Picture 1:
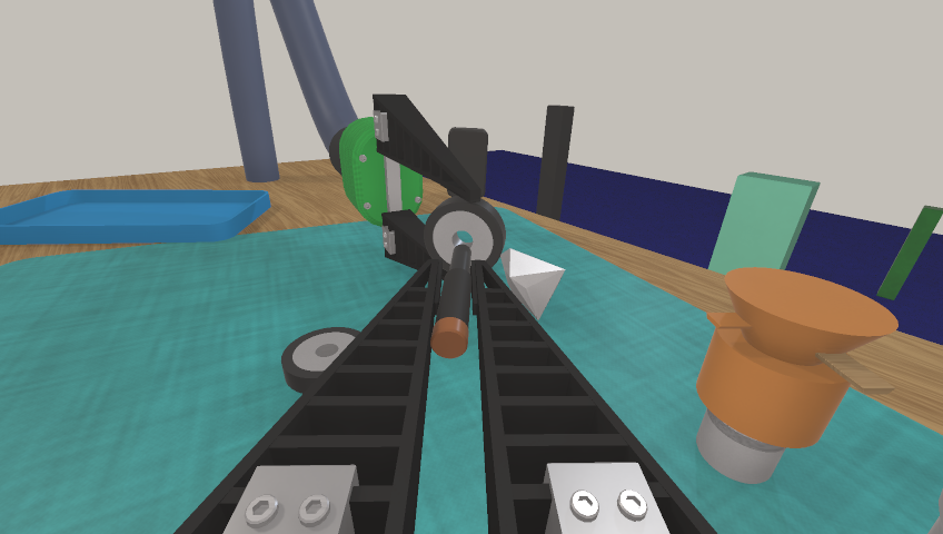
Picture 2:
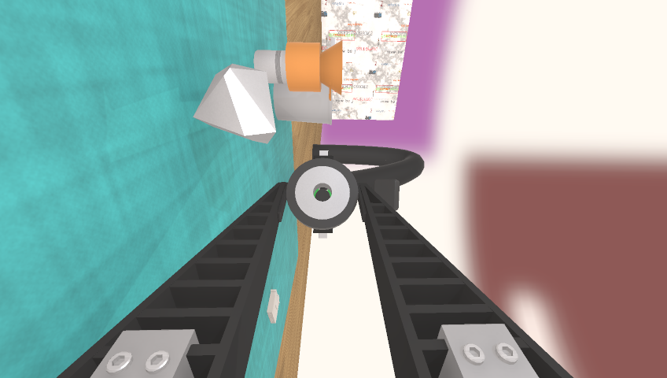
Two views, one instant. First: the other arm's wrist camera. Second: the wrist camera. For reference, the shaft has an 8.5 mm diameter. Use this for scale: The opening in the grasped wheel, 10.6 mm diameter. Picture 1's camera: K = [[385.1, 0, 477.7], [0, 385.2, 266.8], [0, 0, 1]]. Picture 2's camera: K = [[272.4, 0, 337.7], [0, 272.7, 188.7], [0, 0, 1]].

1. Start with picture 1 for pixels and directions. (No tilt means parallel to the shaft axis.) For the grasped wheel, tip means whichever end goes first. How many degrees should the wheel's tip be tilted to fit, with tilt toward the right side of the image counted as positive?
10°

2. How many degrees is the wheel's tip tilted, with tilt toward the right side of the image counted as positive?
-10°
